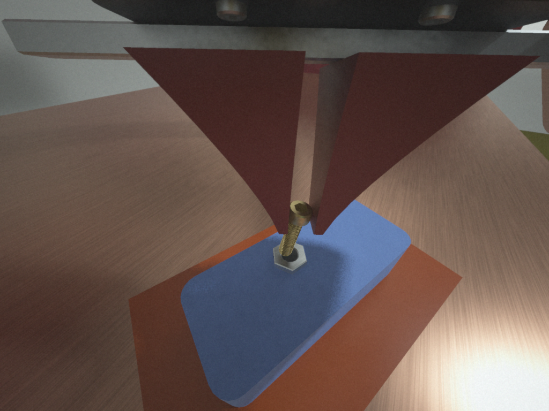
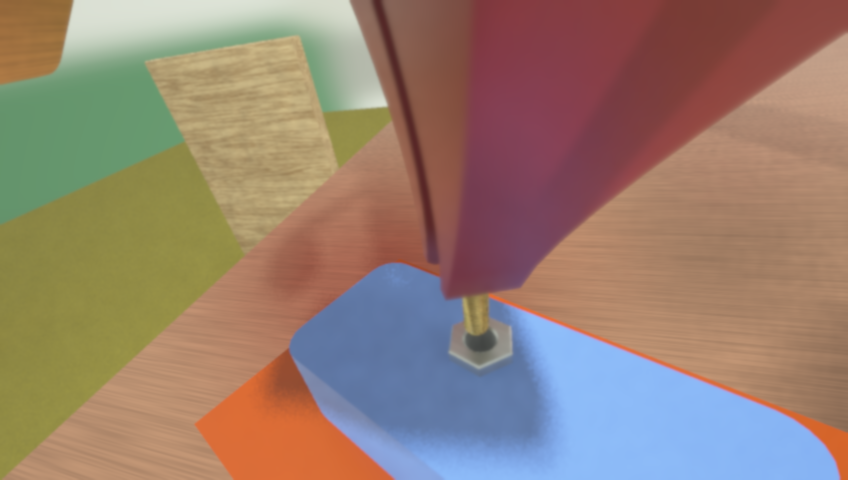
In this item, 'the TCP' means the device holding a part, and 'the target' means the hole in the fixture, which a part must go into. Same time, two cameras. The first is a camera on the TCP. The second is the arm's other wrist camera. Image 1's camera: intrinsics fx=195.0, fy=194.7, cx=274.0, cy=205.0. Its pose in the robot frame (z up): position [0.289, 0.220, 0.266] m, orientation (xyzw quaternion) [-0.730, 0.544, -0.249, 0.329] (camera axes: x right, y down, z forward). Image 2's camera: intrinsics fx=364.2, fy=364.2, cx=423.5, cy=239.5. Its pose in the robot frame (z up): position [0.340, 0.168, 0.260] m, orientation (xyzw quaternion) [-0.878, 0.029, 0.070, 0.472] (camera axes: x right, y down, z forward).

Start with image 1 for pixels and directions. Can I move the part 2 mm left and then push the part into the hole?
Not yet. That move goes the wrong way. Swing the part's top 10 degrees left, pivoting on its tip. Move the part 2 mm right. Then slide it straight in.
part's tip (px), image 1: (284, 250)
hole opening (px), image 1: (289, 253)
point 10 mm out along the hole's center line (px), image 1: (291, 240)
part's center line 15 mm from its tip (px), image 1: (293, 229)
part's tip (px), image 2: (476, 324)
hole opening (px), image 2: (480, 338)
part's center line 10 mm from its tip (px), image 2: (475, 299)
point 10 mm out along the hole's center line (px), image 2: (477, 307)
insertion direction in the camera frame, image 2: [0.15, 0.83, 0.54]
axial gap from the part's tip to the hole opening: 2 mm
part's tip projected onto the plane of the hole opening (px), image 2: (476, 331)
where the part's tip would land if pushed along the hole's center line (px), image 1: (284, 253)
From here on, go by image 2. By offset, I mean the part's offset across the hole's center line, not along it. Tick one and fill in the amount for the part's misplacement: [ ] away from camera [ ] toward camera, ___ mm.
Away from camera, 2 mm
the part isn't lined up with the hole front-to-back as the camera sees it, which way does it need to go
forward, toward the camera
